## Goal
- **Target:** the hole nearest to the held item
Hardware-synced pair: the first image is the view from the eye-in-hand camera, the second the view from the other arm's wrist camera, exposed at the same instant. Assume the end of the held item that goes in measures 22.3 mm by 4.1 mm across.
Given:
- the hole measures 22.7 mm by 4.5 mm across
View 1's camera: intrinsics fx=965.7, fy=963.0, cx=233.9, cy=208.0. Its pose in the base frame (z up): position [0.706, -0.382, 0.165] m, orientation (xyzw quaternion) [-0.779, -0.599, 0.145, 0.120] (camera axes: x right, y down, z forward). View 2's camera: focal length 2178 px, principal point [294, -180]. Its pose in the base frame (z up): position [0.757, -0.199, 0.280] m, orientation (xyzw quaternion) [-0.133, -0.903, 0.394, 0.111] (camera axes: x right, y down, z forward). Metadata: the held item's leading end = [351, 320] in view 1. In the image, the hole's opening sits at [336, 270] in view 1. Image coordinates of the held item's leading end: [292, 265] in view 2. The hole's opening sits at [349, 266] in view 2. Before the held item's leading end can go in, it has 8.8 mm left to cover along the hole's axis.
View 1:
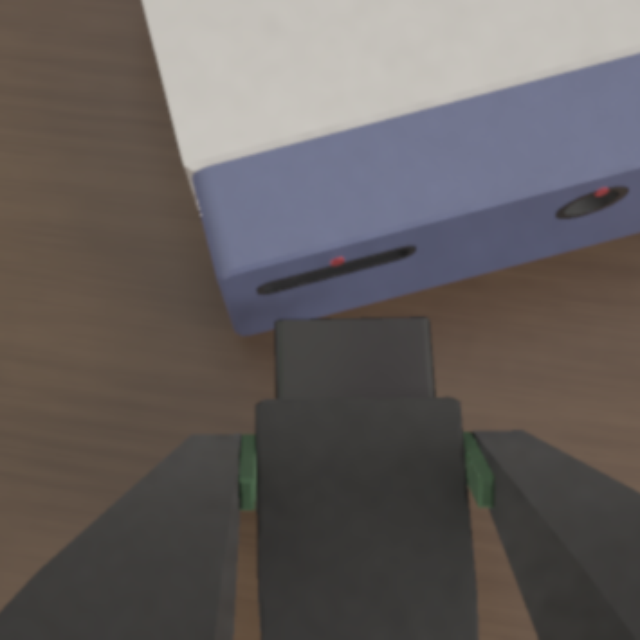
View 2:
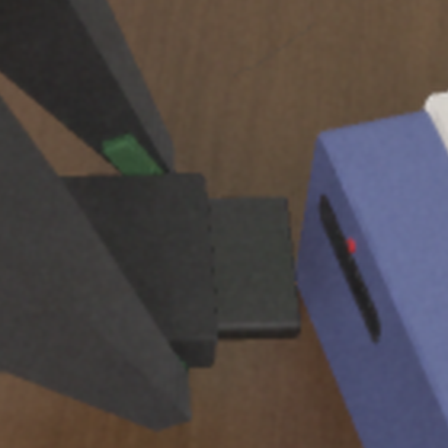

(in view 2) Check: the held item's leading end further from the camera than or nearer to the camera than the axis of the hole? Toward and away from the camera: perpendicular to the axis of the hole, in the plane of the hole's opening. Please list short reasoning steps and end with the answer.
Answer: View 2: tip at [292, 265], hole at [349, 266]
View 1: tip at [351, 320], hole at [336, 270]
Let g be the gap along the axis, d the offset away from view 2's camera, and s the offset downward in view 2
s ≈ -1.9 mm
In view 2 it looks 7.7 mm out along the axis: 0.96 g + 0.29 d = 7.7
In view 1 it looks -0.1 mm across the axis (right is positive): -0.64 d + 0.77 s = -0.1
Solving: g = 8.7 mm, d = -2.1 mm
So: nearer
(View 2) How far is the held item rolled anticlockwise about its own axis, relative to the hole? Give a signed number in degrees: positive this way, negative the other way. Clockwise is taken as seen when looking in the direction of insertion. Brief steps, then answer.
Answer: Across its tip, its midline runs from [285, 200] to [300, 333]
Matched to the hole, that would run from [285, 202] to [300, 332]
So it's rolled about 2° clockwise
So: -2
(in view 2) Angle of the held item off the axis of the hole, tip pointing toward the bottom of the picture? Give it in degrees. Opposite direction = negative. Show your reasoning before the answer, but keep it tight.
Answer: Tip at [292, 265]
20 mm back along its center line: [151, 269]
If it were straight, that would be at [157, 296]
The difference has a component of 27.9 px toward the top of the picture
At about 7.31 px/mm, that's 27.9 / 7.31 = 3.8 mm
Its tail end leans asin(3.8 / 20) = 11° that way, so its tip points toward the bottom of the picture
So: 11
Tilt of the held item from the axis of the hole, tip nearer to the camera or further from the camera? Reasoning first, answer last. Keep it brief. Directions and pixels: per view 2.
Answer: If it were straight, the held item would be seen about 74° from end-on
It's seen about 83° from end-on
Its tail end leans 83 - 74 = 9° further from the camera, so its tip points nearer to the camera
So: nearer
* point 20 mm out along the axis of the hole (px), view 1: [375, 399]
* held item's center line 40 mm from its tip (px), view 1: [366, 622]
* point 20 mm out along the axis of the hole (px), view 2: [216, 297]
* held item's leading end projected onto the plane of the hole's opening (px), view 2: [350, 252]
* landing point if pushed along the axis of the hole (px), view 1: [334, 265]
